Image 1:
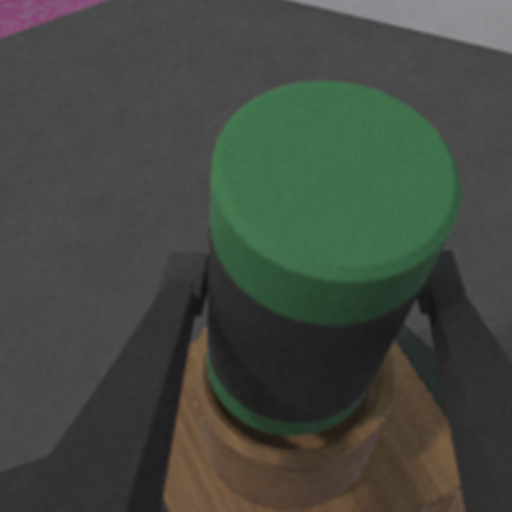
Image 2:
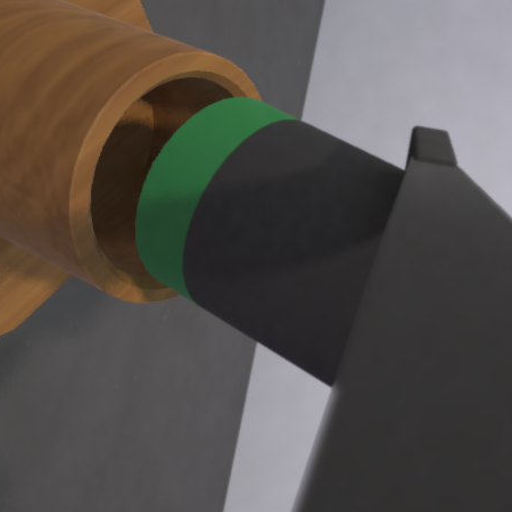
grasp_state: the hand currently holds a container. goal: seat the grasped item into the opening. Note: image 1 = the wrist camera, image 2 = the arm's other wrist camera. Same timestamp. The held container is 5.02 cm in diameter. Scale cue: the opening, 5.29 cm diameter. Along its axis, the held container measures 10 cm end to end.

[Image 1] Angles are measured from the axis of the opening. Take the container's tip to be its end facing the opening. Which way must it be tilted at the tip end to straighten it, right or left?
right

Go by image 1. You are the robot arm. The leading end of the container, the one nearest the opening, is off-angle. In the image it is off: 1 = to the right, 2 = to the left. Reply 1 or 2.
2

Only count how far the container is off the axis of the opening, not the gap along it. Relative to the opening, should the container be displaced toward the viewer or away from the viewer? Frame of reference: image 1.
Away from the viewer

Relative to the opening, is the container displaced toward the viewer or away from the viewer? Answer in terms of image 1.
Toward the viewer

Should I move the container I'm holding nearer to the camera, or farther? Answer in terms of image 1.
I should move it farther.

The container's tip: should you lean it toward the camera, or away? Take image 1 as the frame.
toward

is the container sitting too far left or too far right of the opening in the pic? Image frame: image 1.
too far left
